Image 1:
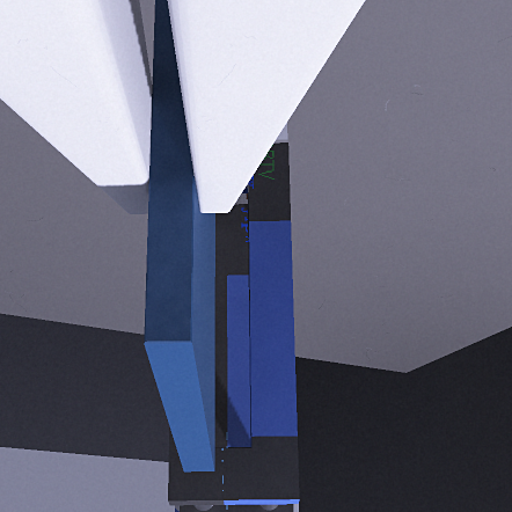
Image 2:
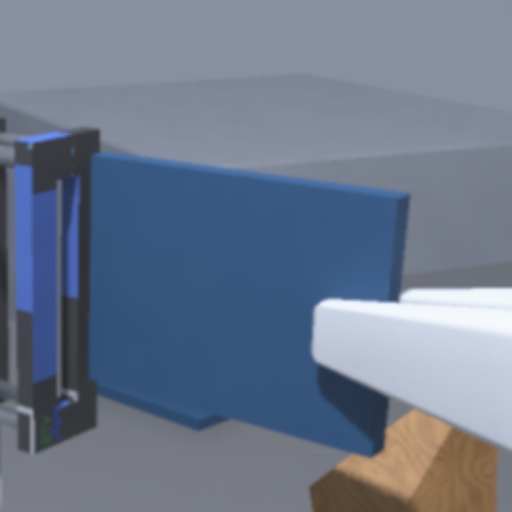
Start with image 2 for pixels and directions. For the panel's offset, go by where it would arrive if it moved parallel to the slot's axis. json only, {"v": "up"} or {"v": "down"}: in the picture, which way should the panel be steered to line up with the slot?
{"v": "down"}
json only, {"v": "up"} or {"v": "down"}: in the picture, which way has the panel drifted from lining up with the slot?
{"v": "up"}
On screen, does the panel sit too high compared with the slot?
Yes
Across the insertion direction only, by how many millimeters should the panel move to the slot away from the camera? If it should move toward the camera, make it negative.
-3.6 mm
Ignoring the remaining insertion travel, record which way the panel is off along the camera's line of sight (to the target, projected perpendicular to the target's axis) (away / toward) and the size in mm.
Away, 3.6 mm
